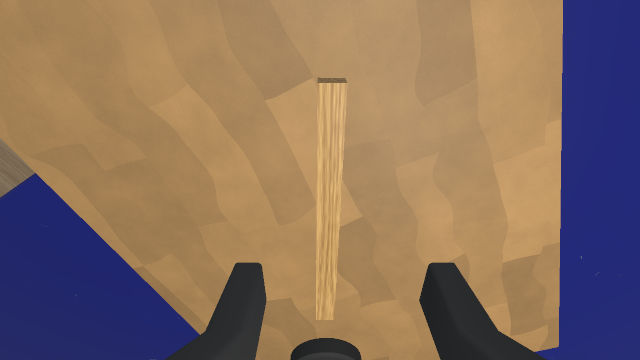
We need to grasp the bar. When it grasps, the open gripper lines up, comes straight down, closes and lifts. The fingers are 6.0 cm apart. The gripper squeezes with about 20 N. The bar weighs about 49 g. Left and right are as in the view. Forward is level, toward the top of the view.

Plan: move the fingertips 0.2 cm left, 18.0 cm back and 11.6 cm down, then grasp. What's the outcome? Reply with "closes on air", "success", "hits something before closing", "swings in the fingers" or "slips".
success

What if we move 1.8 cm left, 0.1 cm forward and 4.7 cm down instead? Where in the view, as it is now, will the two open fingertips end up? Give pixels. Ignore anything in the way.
[245, 209] and [360, 209]

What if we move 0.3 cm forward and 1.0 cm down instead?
[267, 258] and [415, 258]

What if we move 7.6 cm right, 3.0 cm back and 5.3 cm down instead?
[411, 246] and [512, 246]

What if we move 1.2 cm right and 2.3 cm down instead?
[300, 242] and [433, 242]
